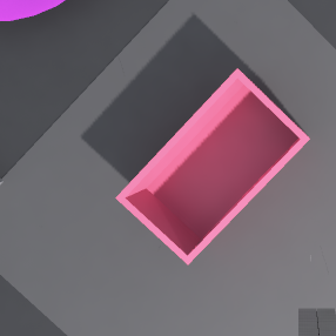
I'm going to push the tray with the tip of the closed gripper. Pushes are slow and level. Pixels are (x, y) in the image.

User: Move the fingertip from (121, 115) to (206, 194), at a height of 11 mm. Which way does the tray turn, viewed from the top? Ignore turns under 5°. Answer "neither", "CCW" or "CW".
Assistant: CCW
